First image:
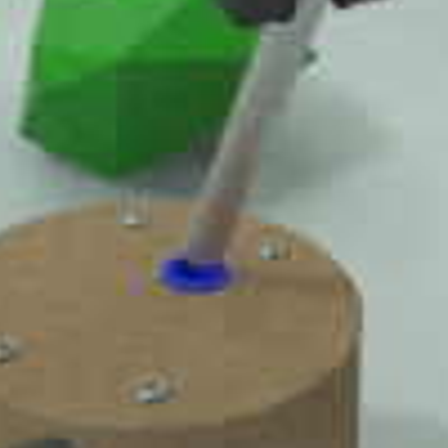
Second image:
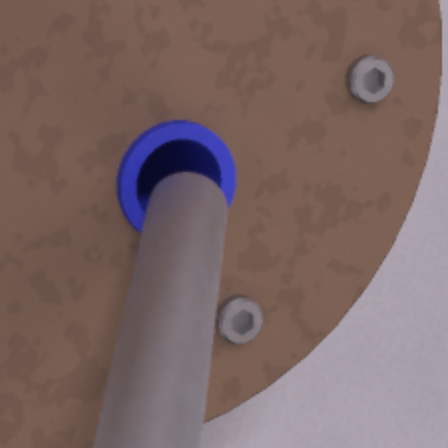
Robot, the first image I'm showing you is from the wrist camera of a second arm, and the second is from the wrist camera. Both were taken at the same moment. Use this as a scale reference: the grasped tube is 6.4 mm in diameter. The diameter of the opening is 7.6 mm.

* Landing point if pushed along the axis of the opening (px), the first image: (203, 272)
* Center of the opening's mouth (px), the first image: (195, 270)
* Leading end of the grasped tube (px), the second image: (187, 208)
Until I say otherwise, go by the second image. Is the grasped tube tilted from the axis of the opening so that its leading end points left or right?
Right
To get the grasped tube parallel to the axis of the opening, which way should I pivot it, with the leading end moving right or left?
Left
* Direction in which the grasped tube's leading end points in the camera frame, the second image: [0.16, -0.34, 0.93]
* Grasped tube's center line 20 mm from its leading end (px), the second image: (166, 333)
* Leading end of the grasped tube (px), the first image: (203, 250)
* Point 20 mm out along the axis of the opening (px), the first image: (194, 150)
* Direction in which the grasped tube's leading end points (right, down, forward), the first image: [-0.16, 0.65, 0.74]
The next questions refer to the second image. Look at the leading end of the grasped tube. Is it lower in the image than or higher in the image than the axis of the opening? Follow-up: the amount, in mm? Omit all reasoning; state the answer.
1.1 mm lower
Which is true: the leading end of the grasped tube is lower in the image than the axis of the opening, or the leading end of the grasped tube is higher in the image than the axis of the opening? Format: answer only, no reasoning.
Lower
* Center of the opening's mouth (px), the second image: (179, 183)
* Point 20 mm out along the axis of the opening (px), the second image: (284, 250)
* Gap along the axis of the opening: 3.6 mm
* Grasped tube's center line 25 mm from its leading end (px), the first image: (243, 149)
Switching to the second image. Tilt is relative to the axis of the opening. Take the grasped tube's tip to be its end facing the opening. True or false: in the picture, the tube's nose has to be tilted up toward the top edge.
False
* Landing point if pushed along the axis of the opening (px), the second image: (171, 197)
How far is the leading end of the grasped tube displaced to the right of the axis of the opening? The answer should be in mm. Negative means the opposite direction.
-0.7
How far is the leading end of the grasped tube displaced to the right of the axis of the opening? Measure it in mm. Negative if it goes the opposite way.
-0.7
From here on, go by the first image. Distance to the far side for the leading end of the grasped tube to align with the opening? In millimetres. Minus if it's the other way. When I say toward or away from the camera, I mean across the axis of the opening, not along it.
0.6
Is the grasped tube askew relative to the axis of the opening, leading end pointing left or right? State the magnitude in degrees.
13 degrees left
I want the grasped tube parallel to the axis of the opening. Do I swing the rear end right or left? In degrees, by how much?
13 degrees left
